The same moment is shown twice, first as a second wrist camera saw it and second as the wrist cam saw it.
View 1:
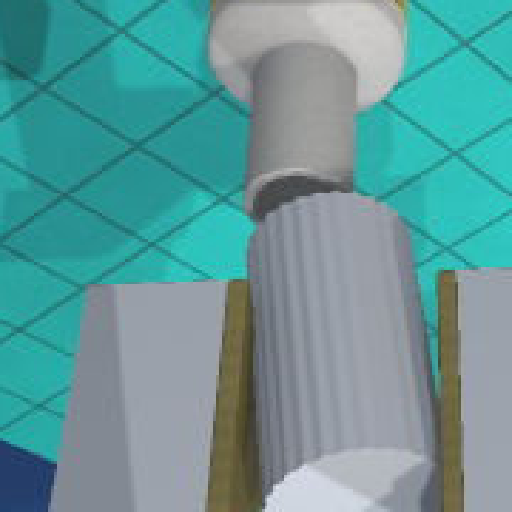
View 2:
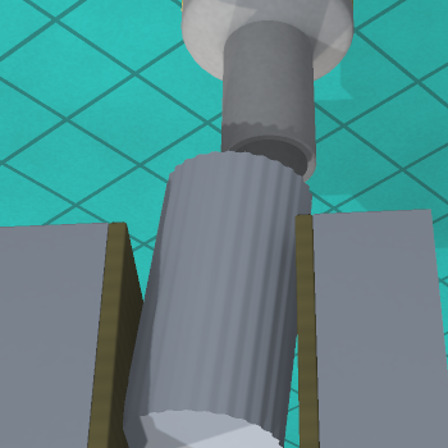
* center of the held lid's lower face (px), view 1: [329, 249]
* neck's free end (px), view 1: [298, 205]
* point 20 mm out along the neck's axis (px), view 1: [288, 380]
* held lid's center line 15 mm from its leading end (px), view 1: [344, 373]
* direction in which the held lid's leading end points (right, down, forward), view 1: [-0.22, -0.69, 0.69]
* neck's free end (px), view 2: [268, 164]
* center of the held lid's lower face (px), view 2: [240, 193]
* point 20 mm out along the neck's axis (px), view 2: [269, 318]
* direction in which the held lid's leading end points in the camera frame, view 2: [0.03, -0.79, 0.61]
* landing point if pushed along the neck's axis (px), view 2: [240, 159]
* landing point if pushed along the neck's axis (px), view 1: [331, 211]
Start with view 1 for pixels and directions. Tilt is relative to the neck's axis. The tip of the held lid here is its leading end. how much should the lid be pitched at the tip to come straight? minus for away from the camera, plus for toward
+5.0°
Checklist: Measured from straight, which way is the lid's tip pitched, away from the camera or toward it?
The tip is pitched 5.0° away from the camera.
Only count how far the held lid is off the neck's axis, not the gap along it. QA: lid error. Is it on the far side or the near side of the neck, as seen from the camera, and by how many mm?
Far side, 0.7 mm
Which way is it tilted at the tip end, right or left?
left
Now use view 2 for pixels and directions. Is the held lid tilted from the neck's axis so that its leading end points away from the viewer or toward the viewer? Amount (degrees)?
4.6 deg toward
